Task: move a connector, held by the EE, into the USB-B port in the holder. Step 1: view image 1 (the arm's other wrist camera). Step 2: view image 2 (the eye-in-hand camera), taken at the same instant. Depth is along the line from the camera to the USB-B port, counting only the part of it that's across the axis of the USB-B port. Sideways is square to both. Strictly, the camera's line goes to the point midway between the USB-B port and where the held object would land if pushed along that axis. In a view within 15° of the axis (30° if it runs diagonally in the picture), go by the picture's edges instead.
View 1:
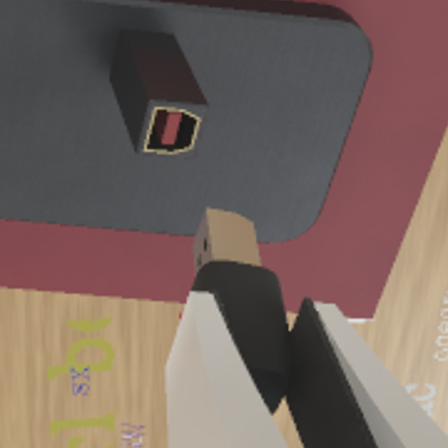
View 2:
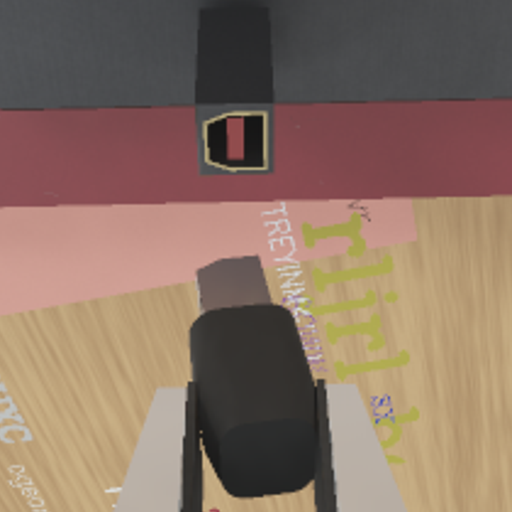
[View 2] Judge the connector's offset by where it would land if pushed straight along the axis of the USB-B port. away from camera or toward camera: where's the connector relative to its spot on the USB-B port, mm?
away from camera, 1 mm

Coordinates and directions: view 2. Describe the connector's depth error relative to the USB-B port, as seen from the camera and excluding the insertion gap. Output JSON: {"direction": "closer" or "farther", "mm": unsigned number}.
{"direction": "farther", "mm": 1}

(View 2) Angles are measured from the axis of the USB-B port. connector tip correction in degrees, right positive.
8

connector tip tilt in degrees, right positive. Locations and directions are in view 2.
-8

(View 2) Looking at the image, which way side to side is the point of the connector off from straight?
Left

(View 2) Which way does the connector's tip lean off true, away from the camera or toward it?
Away

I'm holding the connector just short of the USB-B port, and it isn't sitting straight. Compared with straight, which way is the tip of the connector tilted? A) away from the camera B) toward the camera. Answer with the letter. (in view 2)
A

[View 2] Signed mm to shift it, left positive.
-1 mm

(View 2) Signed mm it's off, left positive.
1 mm
